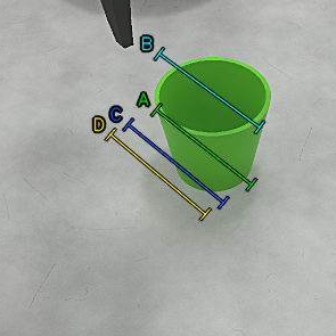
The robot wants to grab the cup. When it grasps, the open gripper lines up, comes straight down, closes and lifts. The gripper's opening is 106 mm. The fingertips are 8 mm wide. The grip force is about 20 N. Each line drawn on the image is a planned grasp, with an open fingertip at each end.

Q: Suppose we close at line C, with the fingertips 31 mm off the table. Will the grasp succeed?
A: No
